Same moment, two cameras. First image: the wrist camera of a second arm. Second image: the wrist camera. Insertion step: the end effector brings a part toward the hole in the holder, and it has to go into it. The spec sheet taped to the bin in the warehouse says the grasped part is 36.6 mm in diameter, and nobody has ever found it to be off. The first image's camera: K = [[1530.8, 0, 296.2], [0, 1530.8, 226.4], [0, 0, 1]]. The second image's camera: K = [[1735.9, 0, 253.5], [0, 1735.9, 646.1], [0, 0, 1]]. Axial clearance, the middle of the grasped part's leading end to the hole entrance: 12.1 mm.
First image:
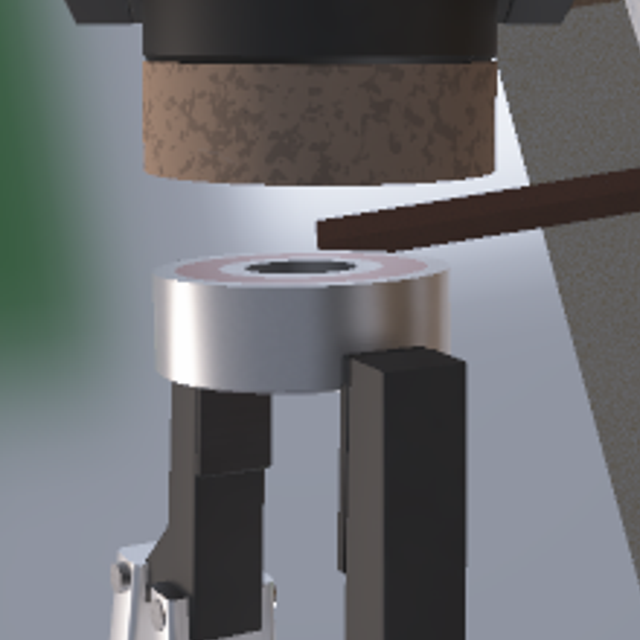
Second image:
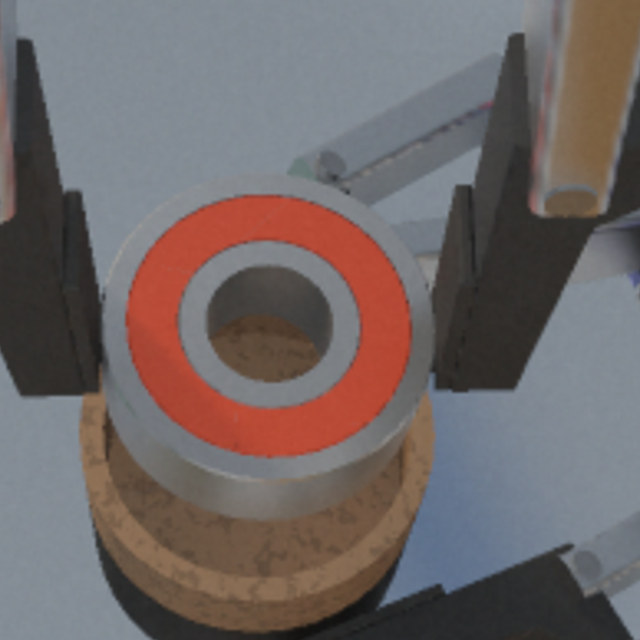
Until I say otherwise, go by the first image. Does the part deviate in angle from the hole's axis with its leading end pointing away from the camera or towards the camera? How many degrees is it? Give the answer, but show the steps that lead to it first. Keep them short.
Leading end at (301, 267)
10 mm back along its center line: (302, 347)
If it were straight, that would be at (300, 346)
The difference has a component of 0.6 px towards the camera
At about 1.66 px/mm, that's 0.6 / 1.66 = 0.4 mm
Its tail end leans asin(0.4 / 10) = 2° that way, so its leading end points away from the camera
=> 2° away
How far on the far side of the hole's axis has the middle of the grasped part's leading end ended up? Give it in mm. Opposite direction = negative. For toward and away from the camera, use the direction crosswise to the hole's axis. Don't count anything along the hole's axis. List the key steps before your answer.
The first image: leading end at (301, 267), hole at (319, 168)
The second image: leading end at (261, 369), hole at (257, 430)
Let g be the gap along the axis, d the offset away from the first image's camera, and s the offset to the right in the first image
s ≈ -2.2 mm
In the first image it looks 12.1 mm out along the axis: 1.0 g - 0.09 d = 12.1
In the second image it looks -0.2 mm across the axis (right is positive): -0.82 d + 0.57 s = -0.2
Solving: g = 12.0 mm, d = -1.3 mm
=> -1.3
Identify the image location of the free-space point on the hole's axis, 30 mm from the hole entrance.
(318, 406)
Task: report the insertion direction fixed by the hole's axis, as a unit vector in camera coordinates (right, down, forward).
[0.00, -0.99, -0.13]
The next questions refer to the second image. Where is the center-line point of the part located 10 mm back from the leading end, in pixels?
(268, 331)
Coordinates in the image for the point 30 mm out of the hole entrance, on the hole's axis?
(267, 320)
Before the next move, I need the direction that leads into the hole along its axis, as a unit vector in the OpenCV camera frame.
[-0.03, 0.26, 0.96]
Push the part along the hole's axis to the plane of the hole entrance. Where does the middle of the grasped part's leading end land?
(257, 411)
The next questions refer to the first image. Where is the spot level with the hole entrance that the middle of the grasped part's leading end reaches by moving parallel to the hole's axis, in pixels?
(301, 169)
